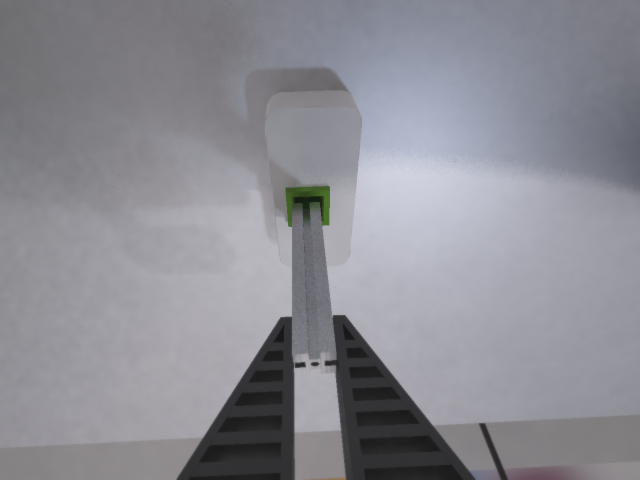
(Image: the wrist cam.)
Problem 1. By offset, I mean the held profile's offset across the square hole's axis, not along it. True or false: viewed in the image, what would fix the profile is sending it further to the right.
True
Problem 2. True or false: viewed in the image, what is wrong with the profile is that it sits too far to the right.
False
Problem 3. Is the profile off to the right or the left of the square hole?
It's off to the left.
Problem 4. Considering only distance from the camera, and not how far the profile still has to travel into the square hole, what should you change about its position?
Move it closer to the camera
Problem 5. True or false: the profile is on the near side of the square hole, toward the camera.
False
